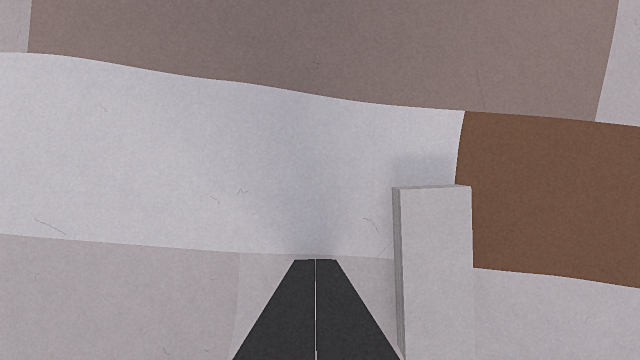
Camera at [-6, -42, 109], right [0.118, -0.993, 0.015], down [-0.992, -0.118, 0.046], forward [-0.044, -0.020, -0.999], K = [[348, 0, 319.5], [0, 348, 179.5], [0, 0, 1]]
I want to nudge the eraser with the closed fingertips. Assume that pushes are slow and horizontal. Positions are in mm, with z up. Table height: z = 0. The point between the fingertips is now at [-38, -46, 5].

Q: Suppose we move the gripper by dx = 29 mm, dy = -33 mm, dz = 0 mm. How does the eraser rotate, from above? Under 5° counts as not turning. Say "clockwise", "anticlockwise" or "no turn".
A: clockwise

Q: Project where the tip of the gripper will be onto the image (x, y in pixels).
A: [435, 187]

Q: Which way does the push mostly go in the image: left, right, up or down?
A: right

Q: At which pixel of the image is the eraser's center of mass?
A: [431, 270]
